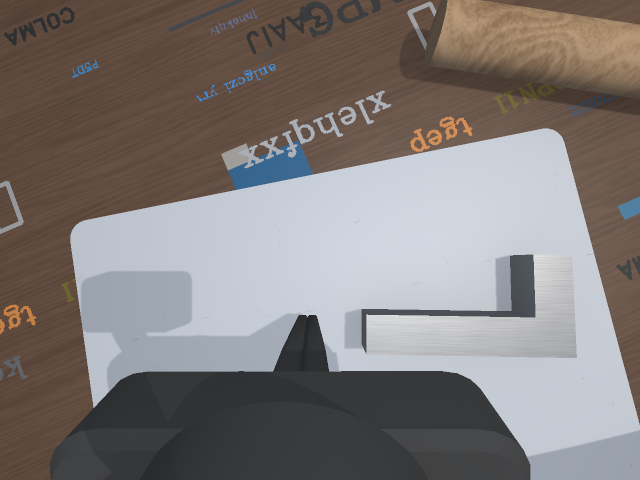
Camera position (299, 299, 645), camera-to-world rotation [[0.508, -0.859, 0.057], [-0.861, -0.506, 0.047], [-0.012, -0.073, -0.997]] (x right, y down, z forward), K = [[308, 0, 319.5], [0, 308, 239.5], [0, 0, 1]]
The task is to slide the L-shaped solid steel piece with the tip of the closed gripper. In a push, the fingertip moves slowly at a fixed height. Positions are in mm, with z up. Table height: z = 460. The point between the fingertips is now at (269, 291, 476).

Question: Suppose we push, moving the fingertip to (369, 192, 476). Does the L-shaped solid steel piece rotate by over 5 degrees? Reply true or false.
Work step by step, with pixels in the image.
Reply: The push goes from (307, 318) to (557, 250).
In the image, it goes mostly right.
The center of mass is at (480, 320). Projected to the push's height, it's at (485, 322).
The push's line passes above the center of mass.
Pushing right, above the center of mass, turns it clockwise.
Answer: true
